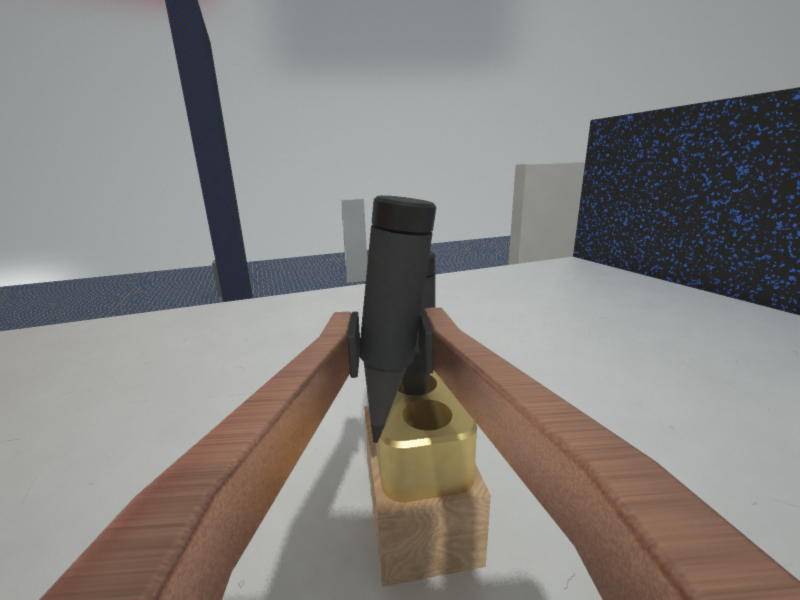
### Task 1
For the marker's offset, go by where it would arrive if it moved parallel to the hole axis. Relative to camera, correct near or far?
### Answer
Far
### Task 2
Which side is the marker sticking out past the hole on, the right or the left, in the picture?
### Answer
left
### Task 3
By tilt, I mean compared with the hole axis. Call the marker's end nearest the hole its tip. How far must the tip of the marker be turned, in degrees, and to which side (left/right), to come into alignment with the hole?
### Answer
8 degrees, right
